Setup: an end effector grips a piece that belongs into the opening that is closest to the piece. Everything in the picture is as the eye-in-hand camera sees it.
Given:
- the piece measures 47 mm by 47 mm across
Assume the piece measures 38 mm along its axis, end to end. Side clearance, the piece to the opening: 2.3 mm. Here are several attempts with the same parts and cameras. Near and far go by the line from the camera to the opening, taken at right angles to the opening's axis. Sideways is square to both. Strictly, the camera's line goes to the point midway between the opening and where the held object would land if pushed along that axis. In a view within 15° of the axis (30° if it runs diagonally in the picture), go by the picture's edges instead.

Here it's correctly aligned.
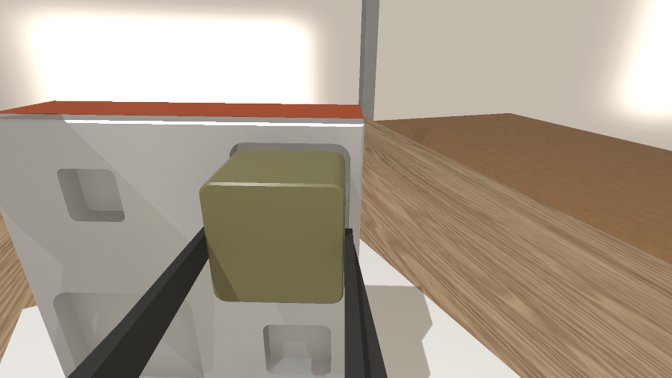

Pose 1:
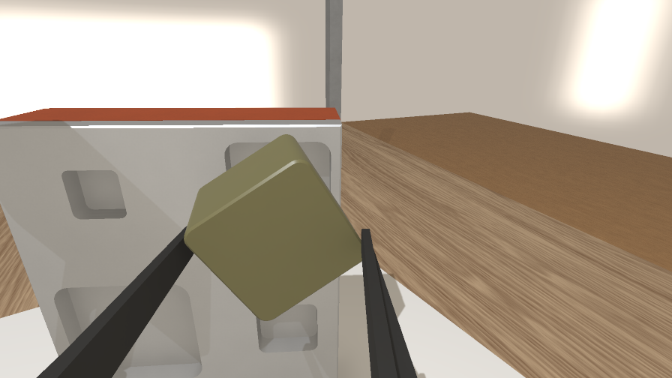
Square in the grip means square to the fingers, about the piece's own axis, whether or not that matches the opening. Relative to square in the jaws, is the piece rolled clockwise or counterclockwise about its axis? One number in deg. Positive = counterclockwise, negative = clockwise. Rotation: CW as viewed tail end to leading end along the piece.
31
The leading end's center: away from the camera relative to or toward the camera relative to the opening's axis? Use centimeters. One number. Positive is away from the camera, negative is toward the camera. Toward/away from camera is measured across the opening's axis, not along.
-0.45
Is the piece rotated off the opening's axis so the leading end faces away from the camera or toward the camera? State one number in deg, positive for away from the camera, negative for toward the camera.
3
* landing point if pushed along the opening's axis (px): [278, 182]
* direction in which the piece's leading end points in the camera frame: [-0.24, -0.36, 0.90]
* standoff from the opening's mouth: 2.53 cm

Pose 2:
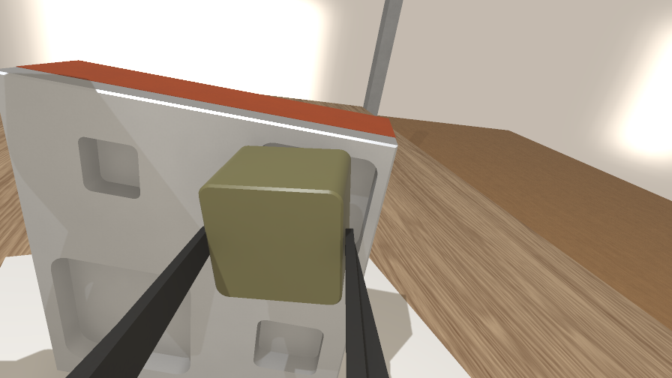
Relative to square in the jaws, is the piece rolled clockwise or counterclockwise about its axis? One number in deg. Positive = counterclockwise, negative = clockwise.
0
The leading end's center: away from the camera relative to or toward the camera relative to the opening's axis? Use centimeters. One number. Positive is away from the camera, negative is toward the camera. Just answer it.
-0.25
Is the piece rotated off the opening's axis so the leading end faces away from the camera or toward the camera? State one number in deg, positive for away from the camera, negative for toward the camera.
-3
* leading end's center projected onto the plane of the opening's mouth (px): [297, 195]
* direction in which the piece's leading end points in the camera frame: [0.10, -0.44, 0.89]
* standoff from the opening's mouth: 0.21 cm

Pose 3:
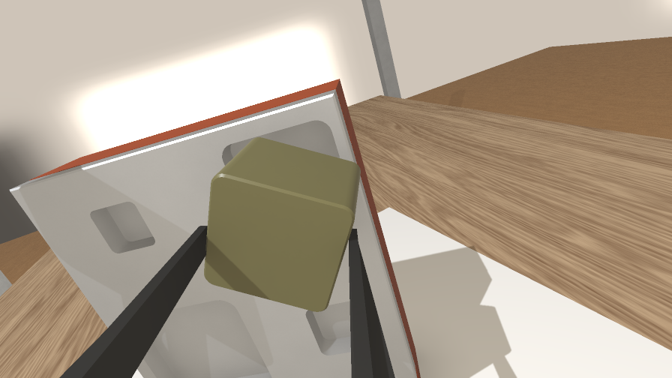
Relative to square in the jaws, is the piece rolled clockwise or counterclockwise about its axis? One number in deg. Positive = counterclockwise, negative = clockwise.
-13
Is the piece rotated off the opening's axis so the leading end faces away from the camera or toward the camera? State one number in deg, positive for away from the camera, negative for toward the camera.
-4
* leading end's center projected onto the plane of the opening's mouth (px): [300, 188]
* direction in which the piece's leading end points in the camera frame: [0.11, -0.44, 0.89]
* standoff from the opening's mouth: 1.02 cm
